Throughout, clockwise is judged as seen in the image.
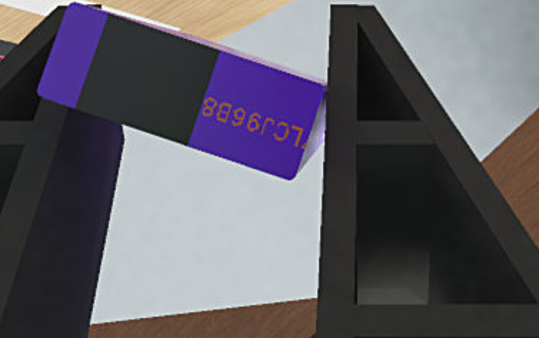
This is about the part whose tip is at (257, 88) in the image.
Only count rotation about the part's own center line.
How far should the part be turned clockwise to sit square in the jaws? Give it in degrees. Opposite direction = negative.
-18
